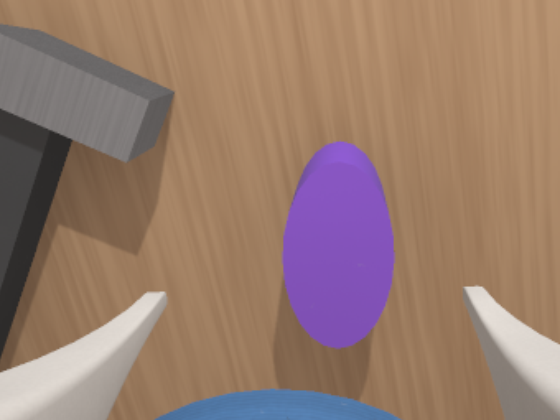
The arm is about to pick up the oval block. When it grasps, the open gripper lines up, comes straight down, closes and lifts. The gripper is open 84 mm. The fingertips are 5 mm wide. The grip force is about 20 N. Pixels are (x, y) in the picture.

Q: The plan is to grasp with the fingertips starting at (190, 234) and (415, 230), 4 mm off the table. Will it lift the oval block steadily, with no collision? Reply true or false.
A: true
